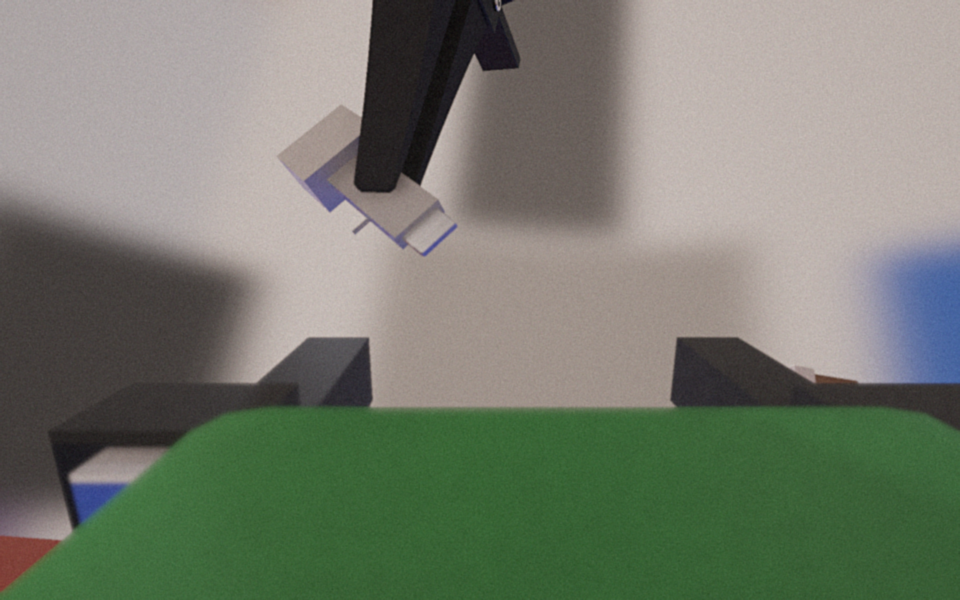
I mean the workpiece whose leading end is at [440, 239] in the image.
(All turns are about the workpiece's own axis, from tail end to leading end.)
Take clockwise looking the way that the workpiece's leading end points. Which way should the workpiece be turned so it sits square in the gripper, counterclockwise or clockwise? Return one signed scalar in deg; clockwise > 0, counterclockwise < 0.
13.2
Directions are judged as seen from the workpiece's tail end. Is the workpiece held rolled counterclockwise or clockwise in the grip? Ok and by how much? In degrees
13.2 degrees counterclockwise
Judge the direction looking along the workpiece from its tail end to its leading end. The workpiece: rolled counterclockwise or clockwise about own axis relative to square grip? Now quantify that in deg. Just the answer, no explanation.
13.2 degrees counterclockwise
